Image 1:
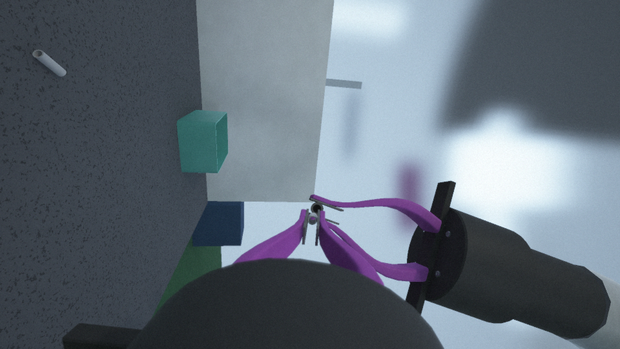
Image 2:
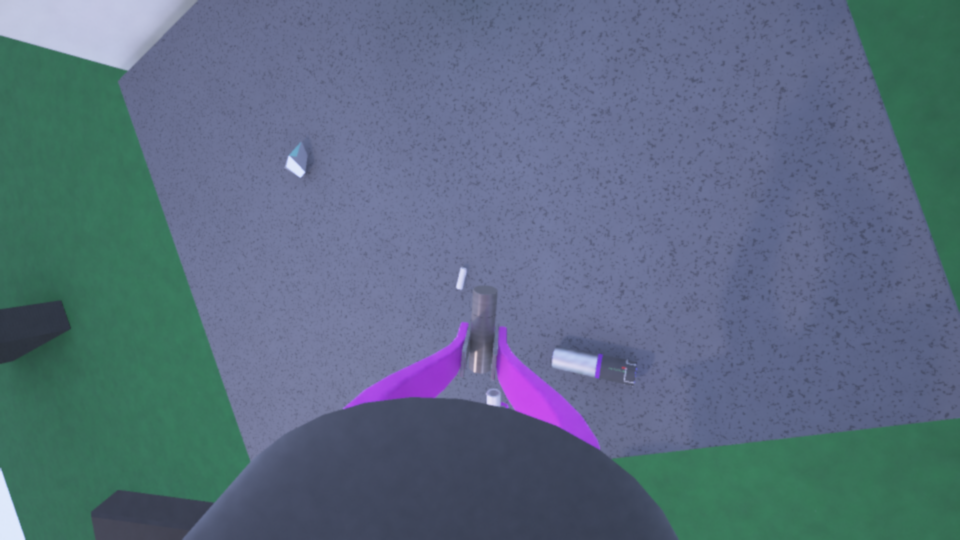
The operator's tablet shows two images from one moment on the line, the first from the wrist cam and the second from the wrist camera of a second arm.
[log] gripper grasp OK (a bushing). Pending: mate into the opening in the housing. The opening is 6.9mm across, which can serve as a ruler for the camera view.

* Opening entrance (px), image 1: (317, 208)
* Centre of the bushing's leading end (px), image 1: (313, 216)
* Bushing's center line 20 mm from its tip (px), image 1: (312, 219)
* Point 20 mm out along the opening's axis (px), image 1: (317, 208)
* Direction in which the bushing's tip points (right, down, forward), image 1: [0.04, 0.06, 1.00]
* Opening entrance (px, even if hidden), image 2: (480, 366)
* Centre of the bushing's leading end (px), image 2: (493, 393)
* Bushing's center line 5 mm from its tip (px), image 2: (493, 401)
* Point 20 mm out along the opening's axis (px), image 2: (477, 402)
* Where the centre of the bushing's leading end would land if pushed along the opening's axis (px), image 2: (495, 366)
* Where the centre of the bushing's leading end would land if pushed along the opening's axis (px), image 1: (312, 216)
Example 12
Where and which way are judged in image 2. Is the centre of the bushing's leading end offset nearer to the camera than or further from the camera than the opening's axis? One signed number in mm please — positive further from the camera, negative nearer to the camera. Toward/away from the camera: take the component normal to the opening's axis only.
1.1
